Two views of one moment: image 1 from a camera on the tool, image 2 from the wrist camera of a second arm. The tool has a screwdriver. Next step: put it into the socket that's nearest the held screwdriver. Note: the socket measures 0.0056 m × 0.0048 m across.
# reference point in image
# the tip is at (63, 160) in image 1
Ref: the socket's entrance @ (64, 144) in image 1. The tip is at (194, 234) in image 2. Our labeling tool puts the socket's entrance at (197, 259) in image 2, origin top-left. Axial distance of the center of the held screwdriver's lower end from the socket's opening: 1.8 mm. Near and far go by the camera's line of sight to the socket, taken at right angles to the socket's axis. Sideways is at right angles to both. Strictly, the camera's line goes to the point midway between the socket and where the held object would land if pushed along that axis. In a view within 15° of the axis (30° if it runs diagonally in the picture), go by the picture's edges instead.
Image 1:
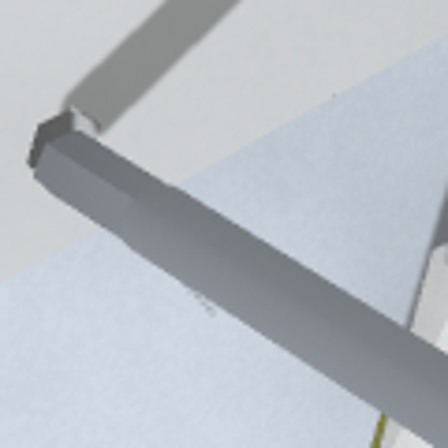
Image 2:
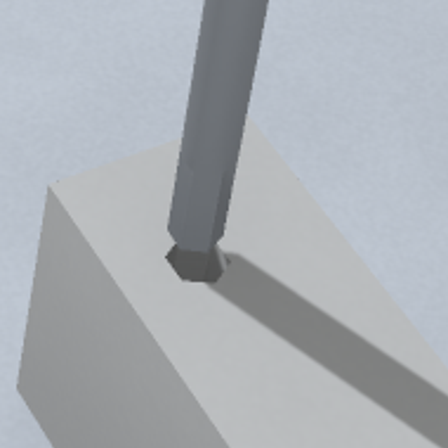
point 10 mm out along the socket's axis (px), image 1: (159, 195)
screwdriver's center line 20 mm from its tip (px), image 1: (254, 281)
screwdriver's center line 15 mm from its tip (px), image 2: (217, 108)
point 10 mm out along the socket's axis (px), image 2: (217, 181)
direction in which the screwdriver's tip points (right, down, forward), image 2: [0.01, 0.66, 0.76]
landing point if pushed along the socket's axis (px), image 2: (191, 248)
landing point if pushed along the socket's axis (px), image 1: (46, 151)

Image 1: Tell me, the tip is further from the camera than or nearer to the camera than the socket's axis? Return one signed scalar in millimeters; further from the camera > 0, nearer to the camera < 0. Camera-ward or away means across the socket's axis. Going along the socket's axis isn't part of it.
-0.9

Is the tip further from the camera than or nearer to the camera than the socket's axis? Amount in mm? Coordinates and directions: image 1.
0.9 mm nearer

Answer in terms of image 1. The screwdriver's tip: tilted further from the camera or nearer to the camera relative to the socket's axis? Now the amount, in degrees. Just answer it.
0 degrees

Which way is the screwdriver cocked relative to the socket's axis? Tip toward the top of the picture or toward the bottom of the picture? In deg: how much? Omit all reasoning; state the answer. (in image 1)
3 degrees up

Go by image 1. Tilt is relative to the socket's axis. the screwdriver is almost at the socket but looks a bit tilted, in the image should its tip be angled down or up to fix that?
its tip should be angled down.

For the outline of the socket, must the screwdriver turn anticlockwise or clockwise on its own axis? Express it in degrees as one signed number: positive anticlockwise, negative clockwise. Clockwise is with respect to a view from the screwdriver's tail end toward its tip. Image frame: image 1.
4

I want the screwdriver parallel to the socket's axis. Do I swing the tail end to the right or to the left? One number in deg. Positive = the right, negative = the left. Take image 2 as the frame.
2

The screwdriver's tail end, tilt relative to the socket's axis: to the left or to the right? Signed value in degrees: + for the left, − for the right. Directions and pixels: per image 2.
2
